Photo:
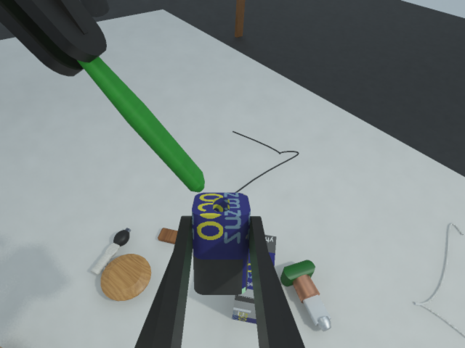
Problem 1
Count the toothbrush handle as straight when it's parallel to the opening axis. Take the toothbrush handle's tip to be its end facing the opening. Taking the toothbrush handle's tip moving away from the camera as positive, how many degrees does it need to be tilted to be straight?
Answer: -12°
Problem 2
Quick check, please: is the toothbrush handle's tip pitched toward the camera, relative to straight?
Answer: No
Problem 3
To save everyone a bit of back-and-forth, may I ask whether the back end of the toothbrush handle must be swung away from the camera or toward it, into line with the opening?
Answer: Away
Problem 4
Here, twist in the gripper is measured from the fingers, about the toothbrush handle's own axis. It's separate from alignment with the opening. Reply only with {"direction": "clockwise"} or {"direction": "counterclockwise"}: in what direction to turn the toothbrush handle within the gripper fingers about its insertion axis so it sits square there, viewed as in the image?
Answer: {"direction": "clockwise"}
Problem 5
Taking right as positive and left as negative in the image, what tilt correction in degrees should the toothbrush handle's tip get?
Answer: -35°
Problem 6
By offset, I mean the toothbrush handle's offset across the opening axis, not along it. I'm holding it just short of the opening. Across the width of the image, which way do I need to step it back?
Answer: To the right.
